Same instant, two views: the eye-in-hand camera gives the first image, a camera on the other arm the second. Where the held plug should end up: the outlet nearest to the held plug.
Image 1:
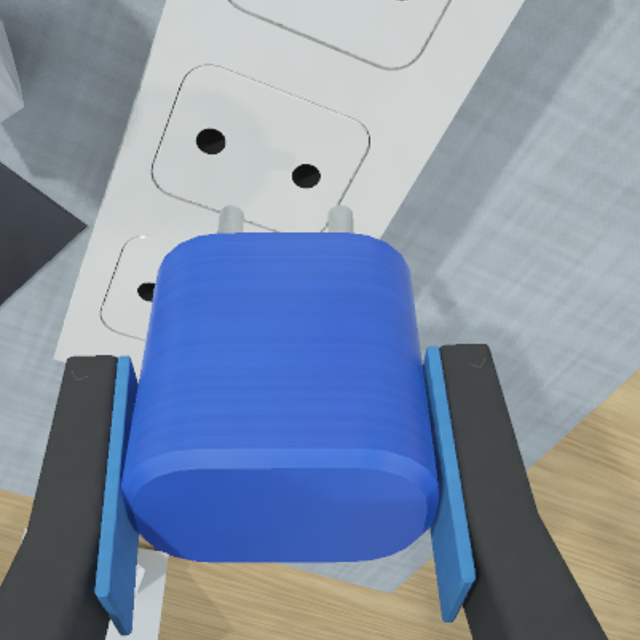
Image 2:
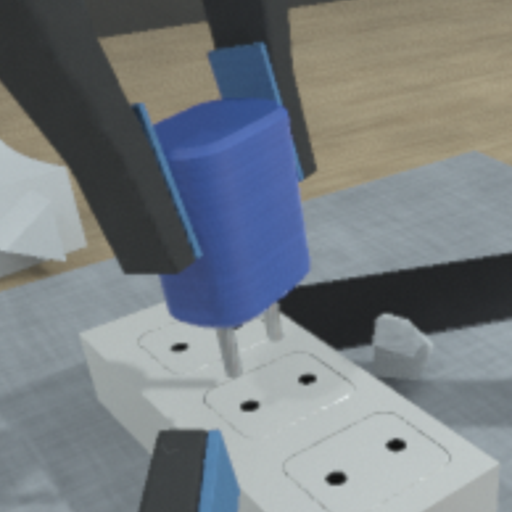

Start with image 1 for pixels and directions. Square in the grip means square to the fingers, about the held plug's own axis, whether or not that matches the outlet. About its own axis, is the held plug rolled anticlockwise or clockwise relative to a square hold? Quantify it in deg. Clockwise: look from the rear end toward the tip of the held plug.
0°
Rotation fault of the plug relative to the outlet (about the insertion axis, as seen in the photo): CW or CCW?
CCW
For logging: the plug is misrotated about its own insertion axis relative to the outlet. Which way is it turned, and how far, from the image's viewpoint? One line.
counterclockwise 23 degrees
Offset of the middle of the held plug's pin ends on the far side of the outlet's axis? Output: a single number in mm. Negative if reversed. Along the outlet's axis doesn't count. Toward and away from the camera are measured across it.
1.8
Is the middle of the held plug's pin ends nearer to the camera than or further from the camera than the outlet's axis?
Further
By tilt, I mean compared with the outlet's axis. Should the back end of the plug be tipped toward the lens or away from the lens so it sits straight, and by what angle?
Toward the lens, 4°
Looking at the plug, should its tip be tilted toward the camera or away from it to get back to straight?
away
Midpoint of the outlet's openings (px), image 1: [259, 159]
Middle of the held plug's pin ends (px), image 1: [286, 213]
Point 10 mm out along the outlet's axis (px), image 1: [257, 189]
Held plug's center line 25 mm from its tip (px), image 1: [284, 314]
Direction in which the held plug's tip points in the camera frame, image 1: [0.00, -0.73, 0.68]
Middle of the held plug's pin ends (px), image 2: [256, 356]
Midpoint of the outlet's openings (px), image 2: [279, 392]
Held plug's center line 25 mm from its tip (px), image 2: [238, 270]
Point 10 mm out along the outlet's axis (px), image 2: [275, 362]
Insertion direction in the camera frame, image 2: [0.01, 0.80, 0.60]
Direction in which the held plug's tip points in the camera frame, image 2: [0.07, 0.81, 0.58]
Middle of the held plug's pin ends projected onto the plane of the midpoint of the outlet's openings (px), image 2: [262, 400]
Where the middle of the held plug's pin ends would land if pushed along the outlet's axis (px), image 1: [286, 168]
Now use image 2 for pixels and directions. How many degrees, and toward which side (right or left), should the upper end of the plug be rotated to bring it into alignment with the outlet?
3° to the right
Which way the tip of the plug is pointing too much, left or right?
It points too much to the right.
